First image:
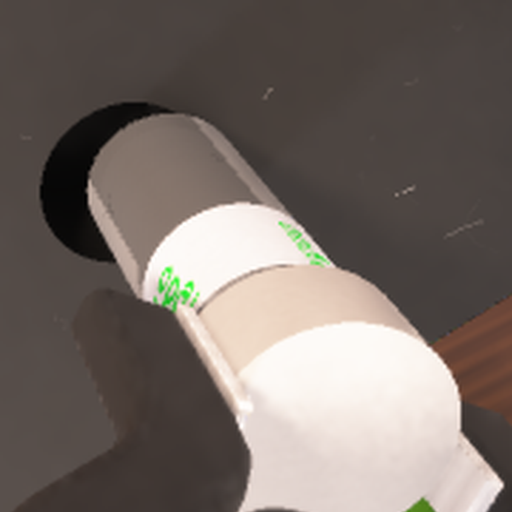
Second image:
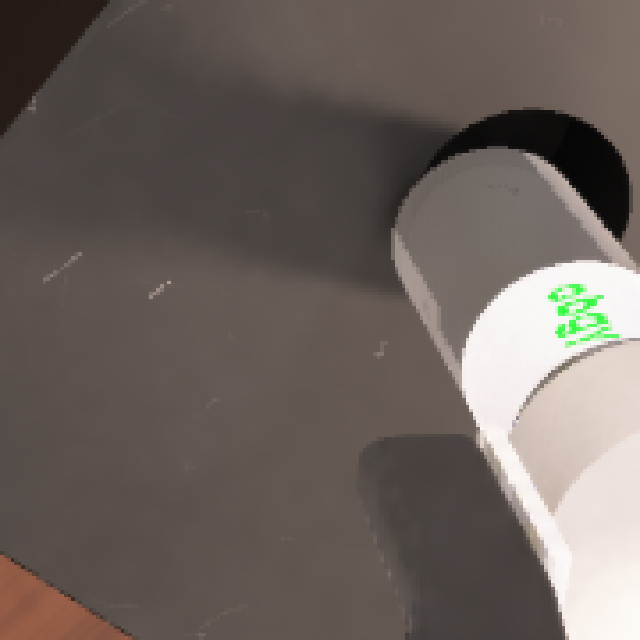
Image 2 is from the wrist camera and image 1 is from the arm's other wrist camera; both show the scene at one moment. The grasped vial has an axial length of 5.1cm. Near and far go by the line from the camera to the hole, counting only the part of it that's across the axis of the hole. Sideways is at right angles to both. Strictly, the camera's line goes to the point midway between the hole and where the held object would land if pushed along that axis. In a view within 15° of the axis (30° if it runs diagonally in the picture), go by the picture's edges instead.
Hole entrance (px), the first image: (124, 184)
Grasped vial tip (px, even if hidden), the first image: (160, 181)
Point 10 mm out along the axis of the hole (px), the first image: (155, 219)
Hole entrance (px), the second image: (521, 209)
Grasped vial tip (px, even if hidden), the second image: (483, 232)
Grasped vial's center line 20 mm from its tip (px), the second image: (551, 332)
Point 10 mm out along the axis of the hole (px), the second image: (546, 260)
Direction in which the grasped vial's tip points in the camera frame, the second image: [0.00, -0.41, 0.91]
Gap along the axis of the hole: 1.0 mm
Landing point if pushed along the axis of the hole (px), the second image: (481, 227)
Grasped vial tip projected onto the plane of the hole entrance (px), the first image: (157, 177)
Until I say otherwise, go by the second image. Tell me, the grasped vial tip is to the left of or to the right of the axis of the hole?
Left
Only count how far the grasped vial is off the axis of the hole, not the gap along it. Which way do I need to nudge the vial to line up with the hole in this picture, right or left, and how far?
Right, 3.5 mm
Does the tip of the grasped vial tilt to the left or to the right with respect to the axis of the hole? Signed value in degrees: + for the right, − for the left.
-4
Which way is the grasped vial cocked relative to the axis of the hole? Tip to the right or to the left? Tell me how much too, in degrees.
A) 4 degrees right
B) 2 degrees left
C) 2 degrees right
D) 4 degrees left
D
